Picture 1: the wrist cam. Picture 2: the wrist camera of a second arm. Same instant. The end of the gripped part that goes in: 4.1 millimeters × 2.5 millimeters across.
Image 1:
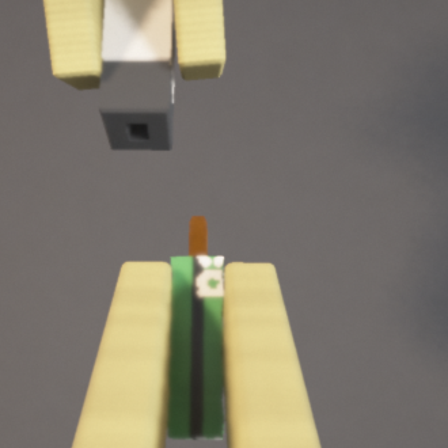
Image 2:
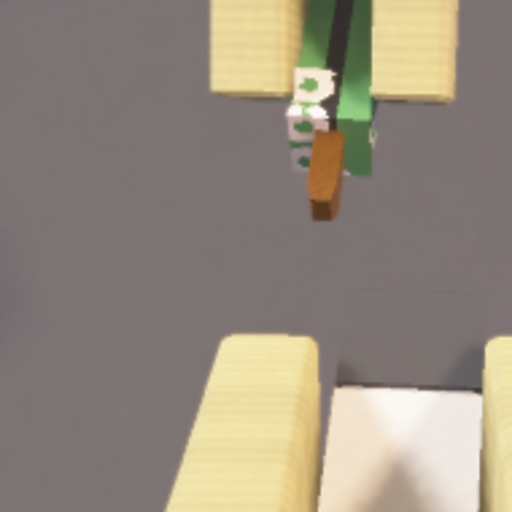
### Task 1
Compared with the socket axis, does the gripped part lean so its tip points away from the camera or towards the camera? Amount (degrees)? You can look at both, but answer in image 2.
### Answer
3° away

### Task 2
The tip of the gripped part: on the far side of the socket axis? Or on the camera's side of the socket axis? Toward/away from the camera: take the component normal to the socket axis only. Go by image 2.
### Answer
far side

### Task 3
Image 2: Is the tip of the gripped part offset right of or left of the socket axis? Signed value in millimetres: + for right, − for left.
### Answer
-9.0

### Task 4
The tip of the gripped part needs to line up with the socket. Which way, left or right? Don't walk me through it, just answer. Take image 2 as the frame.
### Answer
right

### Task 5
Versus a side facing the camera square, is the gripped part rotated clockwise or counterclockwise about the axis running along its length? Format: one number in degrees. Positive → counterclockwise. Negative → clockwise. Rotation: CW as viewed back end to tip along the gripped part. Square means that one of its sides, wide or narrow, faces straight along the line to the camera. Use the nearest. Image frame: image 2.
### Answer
-8
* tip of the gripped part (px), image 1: (198, 219)
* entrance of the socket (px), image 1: (137, 132)
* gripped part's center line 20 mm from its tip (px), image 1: (197, 355)
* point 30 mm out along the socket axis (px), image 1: (129, 330)
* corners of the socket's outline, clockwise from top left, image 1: (125, 124), (146, 124), (149, 140), (129, 140)
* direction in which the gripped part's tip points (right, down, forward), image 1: [0.02, -0.95, 0.30]
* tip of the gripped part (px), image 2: (321, 210)
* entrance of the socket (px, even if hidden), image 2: (419, 334)
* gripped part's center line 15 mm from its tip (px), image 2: (340, 81)
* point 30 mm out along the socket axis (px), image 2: (442, 64)
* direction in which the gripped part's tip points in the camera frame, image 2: [-0.09, 0.85, -0.51]
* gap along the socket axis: 13.3 mm
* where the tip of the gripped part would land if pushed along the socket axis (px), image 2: (300, 340)
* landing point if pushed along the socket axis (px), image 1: (199, 137)

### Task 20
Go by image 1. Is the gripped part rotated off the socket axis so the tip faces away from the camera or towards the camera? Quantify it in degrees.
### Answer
3° away

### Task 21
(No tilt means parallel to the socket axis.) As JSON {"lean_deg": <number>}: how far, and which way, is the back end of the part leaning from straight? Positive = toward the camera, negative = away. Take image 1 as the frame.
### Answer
{"lean_deg": 3}

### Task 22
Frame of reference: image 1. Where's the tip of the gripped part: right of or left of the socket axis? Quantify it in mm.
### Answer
9.3 mm right
